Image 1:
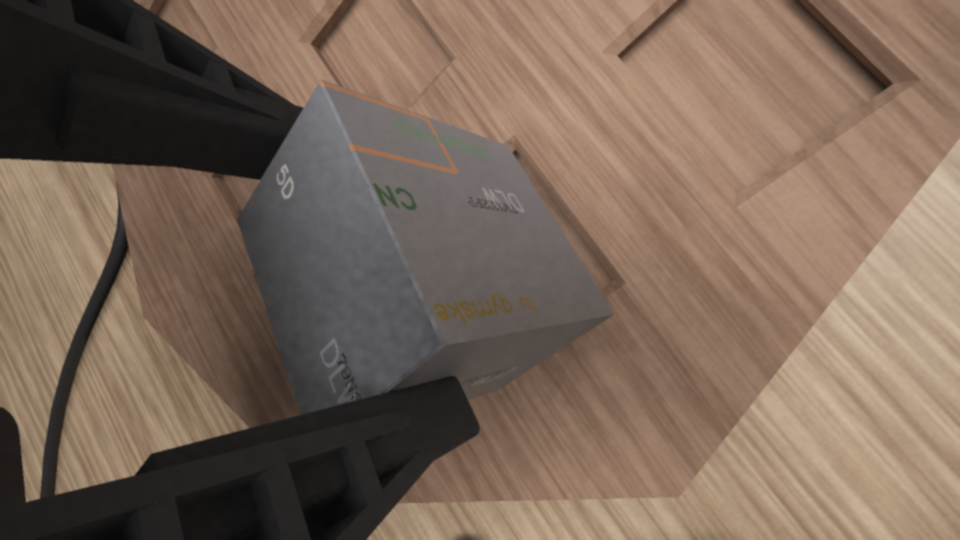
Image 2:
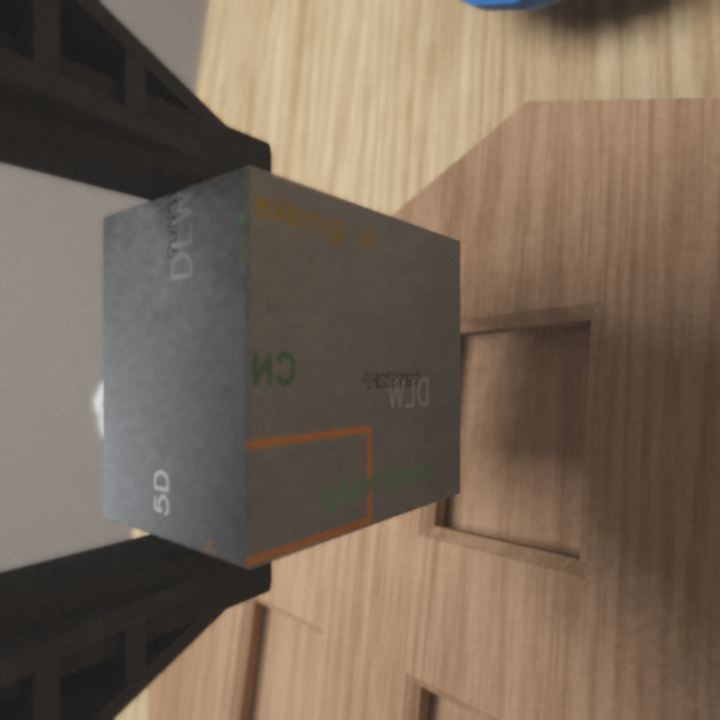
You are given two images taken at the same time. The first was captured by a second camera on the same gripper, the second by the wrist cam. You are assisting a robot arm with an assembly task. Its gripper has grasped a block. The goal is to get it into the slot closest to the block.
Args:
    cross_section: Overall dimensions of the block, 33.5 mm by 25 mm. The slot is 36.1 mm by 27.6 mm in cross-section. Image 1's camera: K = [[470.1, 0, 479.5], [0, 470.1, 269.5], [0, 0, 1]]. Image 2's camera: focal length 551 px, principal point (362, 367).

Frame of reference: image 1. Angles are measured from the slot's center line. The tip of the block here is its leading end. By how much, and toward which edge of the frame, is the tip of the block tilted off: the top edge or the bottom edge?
4° toward the bottom edge
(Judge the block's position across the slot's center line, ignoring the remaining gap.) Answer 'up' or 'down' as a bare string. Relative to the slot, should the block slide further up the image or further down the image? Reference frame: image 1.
up
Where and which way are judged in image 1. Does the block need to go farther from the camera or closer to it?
Farther from the camera, by 8 mm.
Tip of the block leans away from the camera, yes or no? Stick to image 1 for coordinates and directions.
No
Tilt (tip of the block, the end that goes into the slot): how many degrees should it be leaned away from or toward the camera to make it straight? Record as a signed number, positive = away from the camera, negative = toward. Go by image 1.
13°
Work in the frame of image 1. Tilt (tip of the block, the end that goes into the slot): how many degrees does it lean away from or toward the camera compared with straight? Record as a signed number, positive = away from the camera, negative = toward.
-13°
